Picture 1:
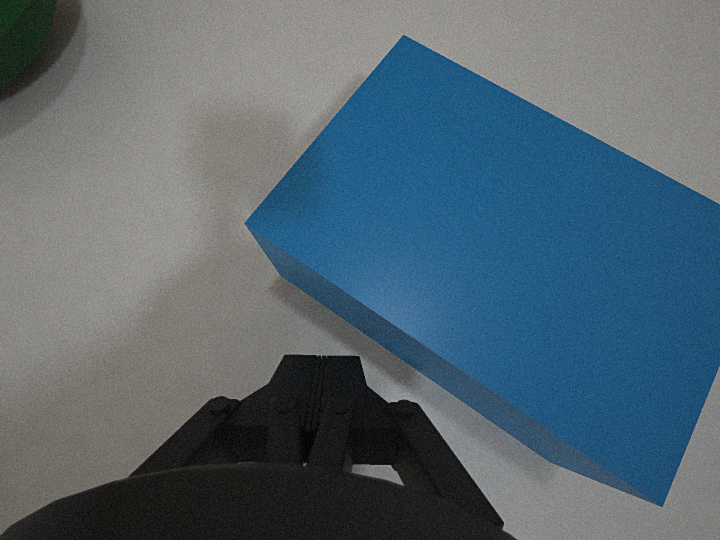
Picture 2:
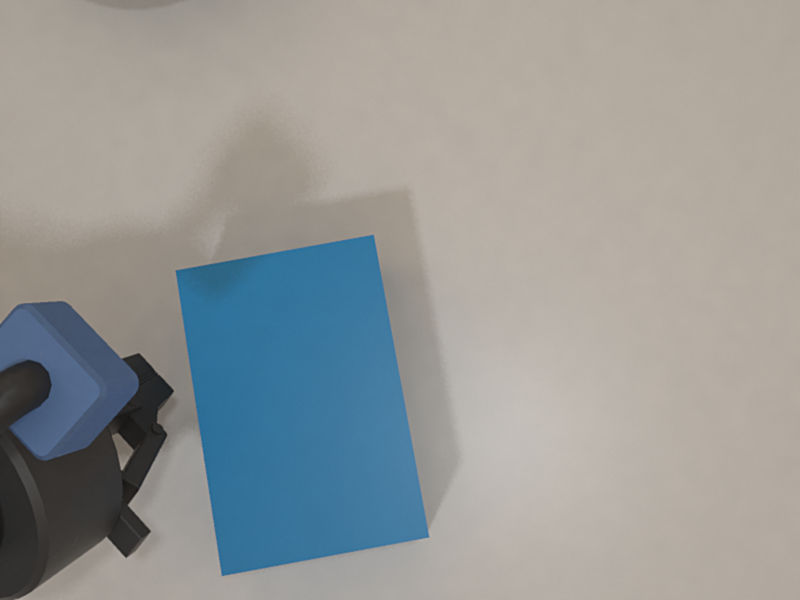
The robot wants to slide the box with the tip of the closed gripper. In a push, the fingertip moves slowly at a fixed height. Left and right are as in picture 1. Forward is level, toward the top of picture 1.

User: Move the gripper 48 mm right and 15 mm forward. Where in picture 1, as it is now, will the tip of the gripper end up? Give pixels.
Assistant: (480, 319)

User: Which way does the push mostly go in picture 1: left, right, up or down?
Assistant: right

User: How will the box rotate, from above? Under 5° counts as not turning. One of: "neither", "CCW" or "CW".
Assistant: CCW

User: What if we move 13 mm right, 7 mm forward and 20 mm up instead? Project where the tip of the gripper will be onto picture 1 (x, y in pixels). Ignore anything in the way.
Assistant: (367, 339)

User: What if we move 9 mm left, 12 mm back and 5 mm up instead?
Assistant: (285, 418)

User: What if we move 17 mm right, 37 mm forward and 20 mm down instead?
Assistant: (376, 269)

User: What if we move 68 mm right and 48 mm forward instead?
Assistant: (532, 221)

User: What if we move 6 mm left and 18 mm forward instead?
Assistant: (303, 309)

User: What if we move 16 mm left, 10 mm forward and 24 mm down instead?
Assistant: (282, 344)
